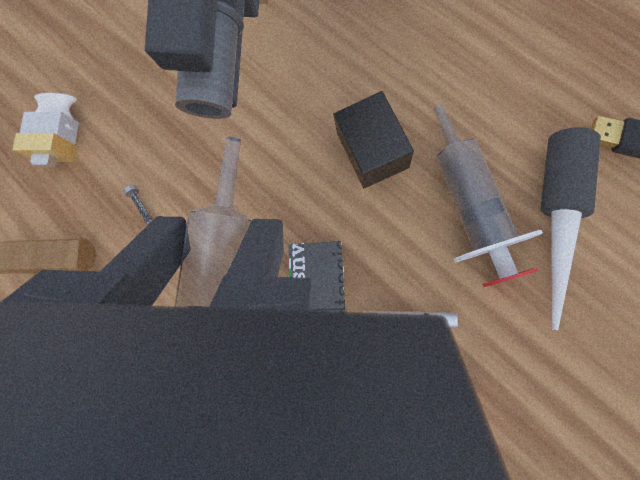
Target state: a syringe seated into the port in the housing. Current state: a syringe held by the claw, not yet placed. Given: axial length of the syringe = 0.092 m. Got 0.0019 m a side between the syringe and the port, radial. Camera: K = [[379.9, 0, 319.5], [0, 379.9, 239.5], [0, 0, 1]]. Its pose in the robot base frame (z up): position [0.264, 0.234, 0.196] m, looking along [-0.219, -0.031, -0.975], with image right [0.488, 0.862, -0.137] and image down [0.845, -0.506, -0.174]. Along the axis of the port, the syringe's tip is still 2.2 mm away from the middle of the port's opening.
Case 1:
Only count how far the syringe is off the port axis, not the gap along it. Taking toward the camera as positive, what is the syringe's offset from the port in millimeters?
-17.9 mm
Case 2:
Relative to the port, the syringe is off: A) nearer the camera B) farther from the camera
B
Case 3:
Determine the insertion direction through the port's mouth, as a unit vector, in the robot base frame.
[-0.81, 0.57, 0.16]
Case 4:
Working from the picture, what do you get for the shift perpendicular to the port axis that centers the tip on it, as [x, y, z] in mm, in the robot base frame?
[2.3, -2.4, 19.7]
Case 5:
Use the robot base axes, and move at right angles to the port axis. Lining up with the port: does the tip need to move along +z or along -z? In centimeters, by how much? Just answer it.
+z, 1.97 cm
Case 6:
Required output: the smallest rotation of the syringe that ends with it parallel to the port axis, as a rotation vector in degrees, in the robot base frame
[2, 1, 4]
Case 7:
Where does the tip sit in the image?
[233, 139]
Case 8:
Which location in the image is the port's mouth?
[203, 109]
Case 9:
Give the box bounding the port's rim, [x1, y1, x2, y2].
[184, 103, 222, 116]
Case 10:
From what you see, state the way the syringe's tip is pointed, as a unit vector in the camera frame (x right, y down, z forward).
[0.14, -0.99, 0.03]
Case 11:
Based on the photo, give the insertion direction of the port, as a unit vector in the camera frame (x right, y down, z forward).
[0.07, -1.00, 0.00]
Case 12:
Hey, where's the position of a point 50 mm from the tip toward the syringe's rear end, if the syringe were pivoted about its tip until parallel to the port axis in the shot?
[221, 296]
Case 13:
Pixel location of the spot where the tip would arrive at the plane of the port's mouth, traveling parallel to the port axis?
[234, 132]
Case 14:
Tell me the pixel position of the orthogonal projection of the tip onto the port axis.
[203, 118]
